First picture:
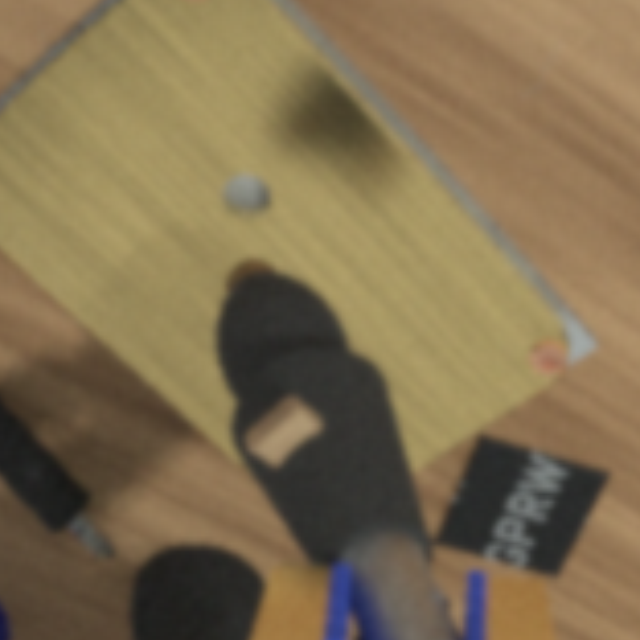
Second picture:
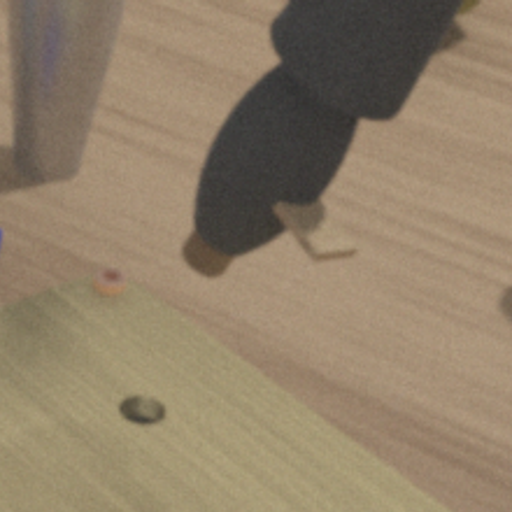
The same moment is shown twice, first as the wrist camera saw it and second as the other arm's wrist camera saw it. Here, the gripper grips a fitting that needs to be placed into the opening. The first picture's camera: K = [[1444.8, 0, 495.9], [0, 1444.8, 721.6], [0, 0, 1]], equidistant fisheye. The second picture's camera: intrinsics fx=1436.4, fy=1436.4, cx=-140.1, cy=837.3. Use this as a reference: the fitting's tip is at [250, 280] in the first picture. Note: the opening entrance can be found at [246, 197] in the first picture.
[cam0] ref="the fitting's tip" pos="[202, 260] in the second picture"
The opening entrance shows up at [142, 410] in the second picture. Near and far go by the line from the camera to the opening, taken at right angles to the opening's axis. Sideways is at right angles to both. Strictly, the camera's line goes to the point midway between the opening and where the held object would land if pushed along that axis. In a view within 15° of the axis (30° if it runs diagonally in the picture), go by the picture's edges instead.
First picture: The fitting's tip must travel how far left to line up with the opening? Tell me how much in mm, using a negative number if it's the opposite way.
5
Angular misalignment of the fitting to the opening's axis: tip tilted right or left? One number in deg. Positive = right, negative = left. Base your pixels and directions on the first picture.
-21
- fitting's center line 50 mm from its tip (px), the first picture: [343, 488]
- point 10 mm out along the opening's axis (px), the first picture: [237, 223]
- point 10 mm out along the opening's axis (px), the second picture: [152, 360]
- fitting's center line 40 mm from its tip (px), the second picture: [361, 30]
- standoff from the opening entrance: 29 mm
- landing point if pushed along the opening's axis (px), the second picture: [168, 413]
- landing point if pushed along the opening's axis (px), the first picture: [273, 199]
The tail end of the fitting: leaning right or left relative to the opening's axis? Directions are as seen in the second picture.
right
